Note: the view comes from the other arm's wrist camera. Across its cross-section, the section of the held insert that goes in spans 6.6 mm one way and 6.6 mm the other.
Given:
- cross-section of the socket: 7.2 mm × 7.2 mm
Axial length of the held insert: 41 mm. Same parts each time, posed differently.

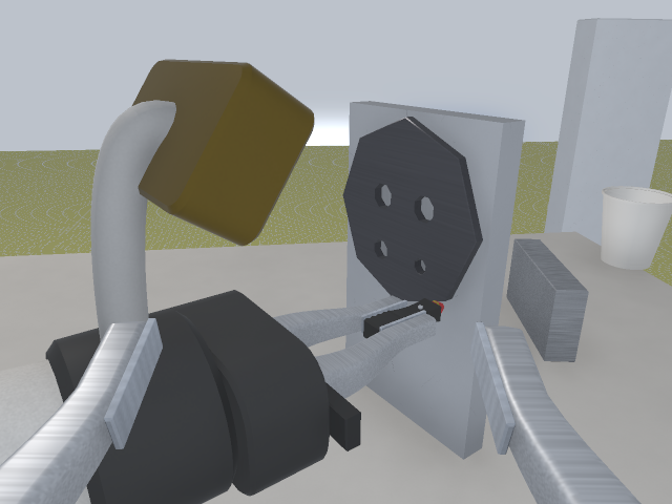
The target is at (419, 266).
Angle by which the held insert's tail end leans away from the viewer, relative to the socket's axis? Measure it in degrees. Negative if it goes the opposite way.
1
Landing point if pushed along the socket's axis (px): (449, 302)

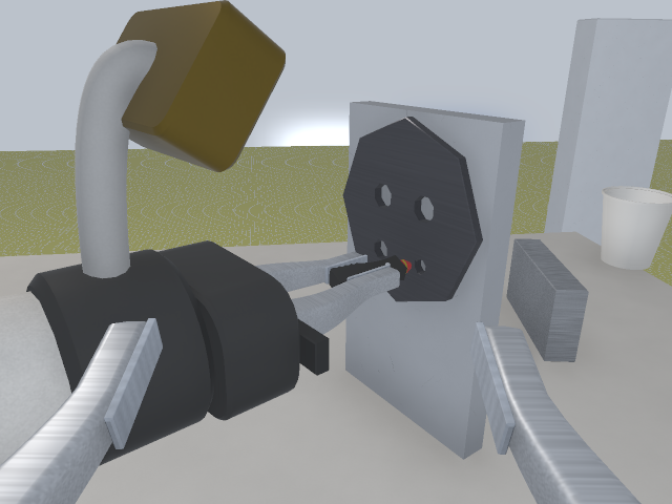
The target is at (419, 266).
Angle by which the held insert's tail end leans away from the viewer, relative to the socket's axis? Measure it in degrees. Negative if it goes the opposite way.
7
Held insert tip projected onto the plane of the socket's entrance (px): (417, 262)

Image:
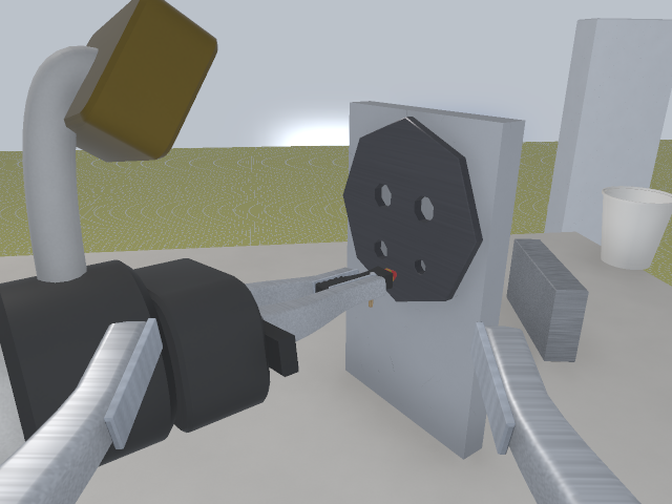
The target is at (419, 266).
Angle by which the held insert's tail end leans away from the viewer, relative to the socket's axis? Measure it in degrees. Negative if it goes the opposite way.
0
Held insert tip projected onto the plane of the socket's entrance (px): (419, 266)

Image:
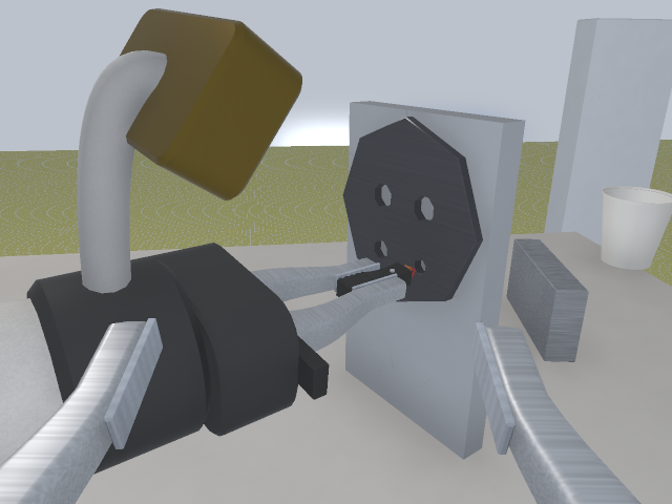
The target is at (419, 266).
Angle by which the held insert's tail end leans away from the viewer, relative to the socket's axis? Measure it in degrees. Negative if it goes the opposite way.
0
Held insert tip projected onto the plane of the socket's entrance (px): (421, 267)

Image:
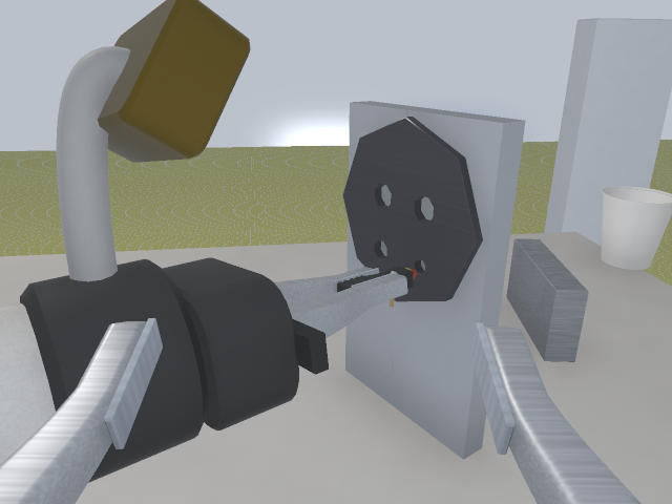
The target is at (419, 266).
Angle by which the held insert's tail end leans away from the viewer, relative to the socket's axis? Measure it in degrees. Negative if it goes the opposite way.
0
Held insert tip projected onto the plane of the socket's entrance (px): (426, 269)

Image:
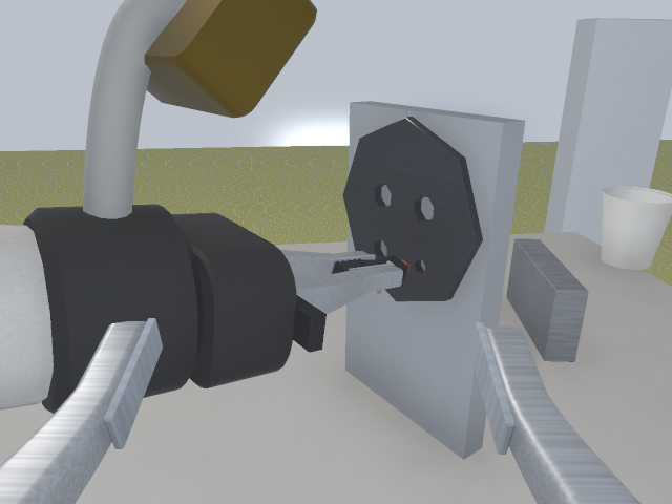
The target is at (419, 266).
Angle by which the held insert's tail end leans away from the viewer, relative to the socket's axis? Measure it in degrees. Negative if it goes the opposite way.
-4
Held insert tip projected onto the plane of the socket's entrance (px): (419, 263)
